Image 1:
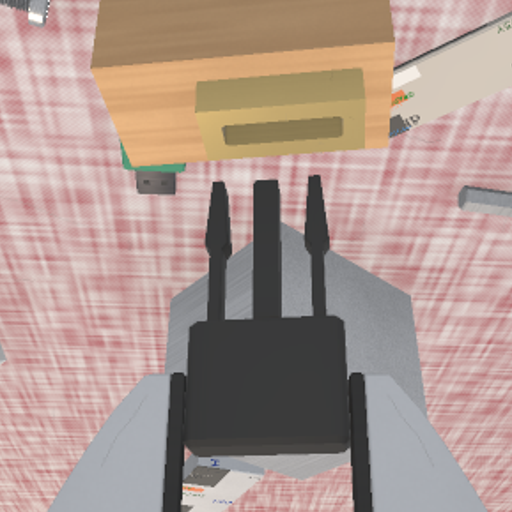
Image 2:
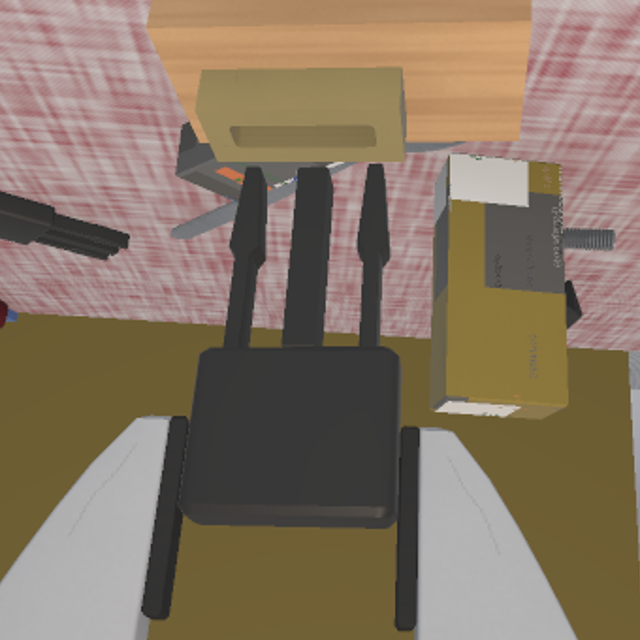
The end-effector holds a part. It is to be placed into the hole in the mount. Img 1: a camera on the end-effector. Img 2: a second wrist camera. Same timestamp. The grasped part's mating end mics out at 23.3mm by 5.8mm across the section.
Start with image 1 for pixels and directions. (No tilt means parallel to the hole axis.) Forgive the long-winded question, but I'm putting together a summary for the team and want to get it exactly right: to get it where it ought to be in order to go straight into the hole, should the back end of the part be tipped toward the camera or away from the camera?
Toward
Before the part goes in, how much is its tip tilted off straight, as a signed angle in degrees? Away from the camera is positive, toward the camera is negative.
-2°
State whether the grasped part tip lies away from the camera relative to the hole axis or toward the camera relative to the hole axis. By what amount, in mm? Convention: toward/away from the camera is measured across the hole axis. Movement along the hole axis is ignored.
Away, 4 mm
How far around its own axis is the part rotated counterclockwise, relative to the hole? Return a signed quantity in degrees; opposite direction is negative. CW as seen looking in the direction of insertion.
1
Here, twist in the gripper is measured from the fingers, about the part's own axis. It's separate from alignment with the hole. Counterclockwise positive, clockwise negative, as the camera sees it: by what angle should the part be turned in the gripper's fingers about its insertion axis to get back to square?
-7°
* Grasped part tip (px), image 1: [267, 186]
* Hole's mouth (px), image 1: [282, 131]
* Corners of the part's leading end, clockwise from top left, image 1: [212, 181], [320, 174], [321, 191], [217, 198]
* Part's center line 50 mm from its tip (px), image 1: [267, 438]
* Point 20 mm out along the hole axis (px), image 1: [285, 215]
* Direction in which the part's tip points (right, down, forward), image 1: [0.00, -0.89, 0.46]
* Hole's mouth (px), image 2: [303, 136]
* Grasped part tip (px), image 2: [316, 175]
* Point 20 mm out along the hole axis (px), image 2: [291, 245]
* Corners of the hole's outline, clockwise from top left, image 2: [227, 126], [374, 125], [377, 147], [236, 147]
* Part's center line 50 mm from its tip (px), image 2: [289, 505]
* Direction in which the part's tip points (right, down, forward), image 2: [0.04, -0.88, 0.46]
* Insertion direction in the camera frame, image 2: [0.06, -0.90, 0.43]
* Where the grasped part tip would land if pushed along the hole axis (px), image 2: [321, 121]
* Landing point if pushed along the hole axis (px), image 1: [266, 146]
